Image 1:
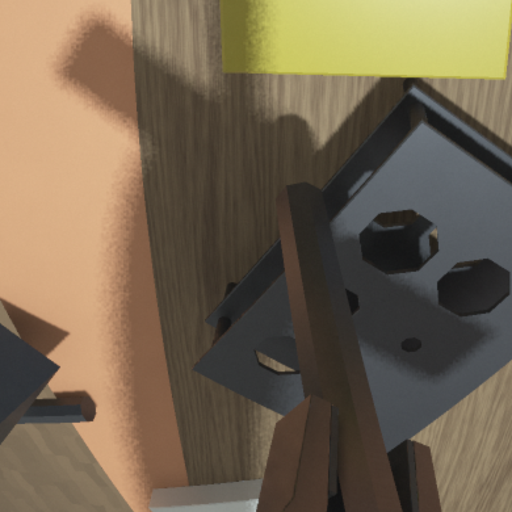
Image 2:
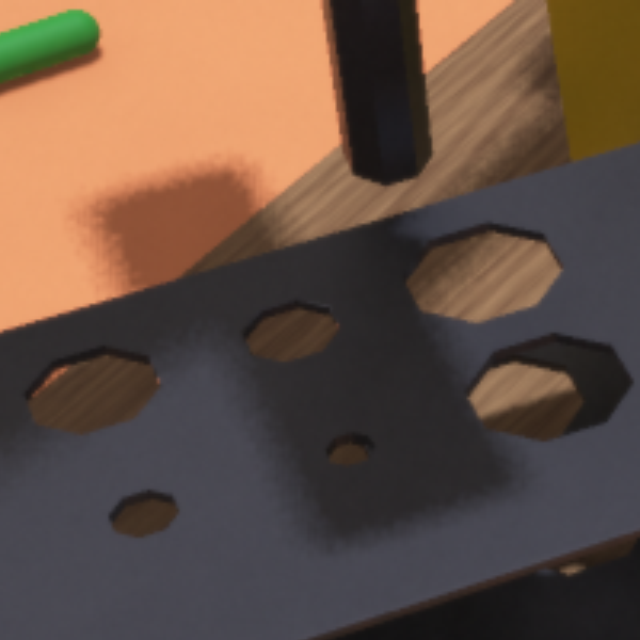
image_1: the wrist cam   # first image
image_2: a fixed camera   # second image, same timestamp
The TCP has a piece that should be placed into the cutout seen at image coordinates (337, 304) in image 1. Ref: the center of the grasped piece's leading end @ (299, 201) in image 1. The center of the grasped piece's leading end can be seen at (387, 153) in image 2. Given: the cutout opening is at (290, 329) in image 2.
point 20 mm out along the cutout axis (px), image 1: (336, 351)
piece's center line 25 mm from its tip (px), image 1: (312, 266)
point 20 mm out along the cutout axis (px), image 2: (260, 212)
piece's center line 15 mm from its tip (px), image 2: (378, 77)
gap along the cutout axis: 0.0025 m
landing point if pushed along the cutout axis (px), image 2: (390, 167)
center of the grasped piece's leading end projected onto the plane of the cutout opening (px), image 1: (300, 197)
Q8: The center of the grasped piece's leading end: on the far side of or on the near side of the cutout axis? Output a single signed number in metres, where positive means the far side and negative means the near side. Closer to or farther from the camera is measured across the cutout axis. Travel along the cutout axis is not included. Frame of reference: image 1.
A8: -0.0371
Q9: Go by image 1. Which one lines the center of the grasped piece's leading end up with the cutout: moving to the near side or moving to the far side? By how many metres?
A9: far side, 0.0371 m
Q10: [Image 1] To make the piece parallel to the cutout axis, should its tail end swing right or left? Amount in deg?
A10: left, 11°
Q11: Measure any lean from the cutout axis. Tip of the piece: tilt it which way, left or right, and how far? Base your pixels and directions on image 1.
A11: 11° to the right
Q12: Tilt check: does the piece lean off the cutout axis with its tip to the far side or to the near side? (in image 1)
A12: near side
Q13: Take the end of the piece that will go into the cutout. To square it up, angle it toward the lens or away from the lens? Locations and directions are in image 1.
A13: Away from the lens
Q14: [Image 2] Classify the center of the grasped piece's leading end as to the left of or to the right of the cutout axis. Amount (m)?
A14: right, 0.0194 m
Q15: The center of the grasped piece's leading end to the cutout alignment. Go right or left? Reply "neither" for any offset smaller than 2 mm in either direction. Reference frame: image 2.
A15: left
